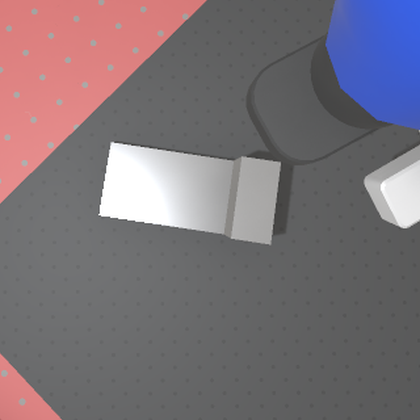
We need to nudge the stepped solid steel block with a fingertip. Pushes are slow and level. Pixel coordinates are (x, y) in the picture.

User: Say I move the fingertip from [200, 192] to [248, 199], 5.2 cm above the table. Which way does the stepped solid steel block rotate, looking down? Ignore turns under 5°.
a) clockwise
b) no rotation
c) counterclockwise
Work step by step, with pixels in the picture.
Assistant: In the picture, it goes mostly right.
The center of mass is at [211, 194].
The push's line passes through the center of mass.
Pushing right, through the center of mass, slides it with almost no turn.
Answer: b
